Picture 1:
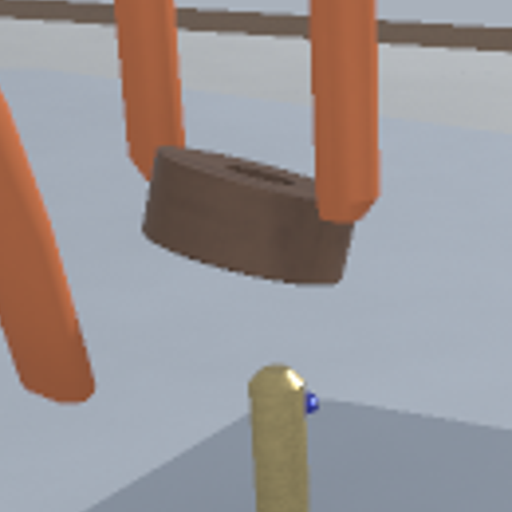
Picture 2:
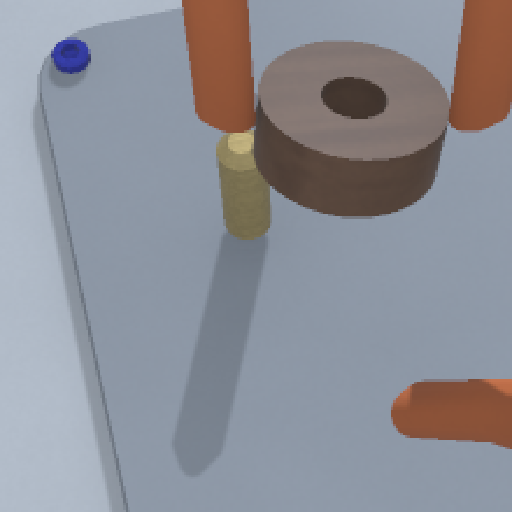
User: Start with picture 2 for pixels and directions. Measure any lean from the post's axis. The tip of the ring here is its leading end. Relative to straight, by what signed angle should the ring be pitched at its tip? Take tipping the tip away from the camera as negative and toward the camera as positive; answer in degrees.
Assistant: -14.9°
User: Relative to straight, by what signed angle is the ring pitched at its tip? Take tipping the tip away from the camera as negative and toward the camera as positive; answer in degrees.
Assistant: +14.9°
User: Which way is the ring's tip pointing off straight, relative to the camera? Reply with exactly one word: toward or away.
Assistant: toward
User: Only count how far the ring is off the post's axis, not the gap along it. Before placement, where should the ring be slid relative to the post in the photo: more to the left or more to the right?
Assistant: It should be slid more to the left.
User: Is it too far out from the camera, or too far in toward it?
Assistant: Too far in toward the camera, 15.0 mm.
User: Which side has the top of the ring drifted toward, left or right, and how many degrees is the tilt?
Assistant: Right, 7.0°
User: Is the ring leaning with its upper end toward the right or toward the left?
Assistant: Its upper end is leaning toward the right.
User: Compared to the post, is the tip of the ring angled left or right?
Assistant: Left.
